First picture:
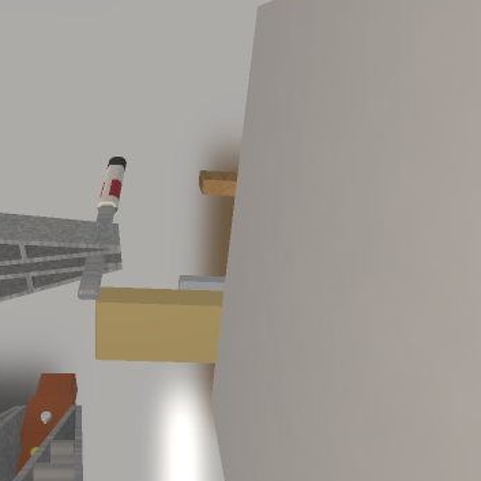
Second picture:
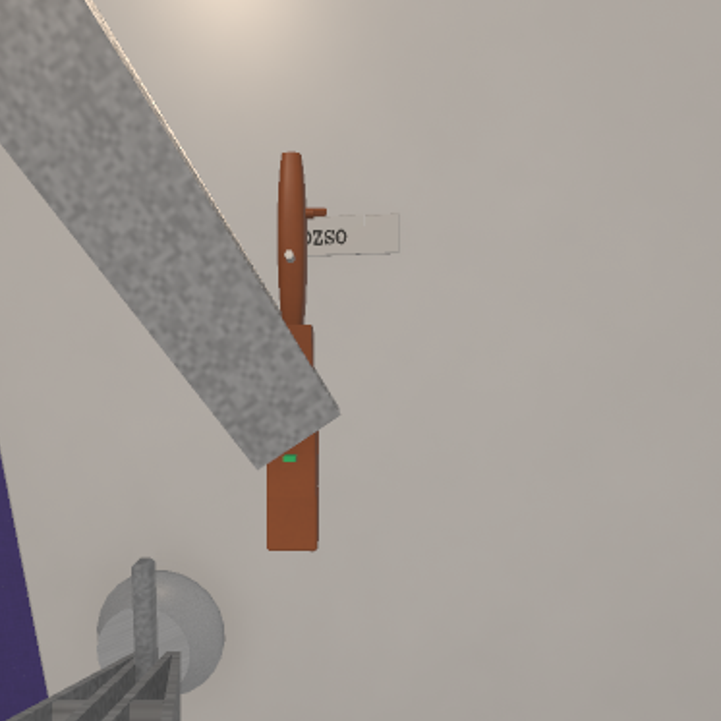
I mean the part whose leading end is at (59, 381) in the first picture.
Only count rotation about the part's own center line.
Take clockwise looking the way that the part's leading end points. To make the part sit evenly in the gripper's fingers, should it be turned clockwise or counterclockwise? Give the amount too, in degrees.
0°
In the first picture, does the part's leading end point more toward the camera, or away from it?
away
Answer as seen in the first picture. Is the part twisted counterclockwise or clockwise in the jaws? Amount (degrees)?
0°
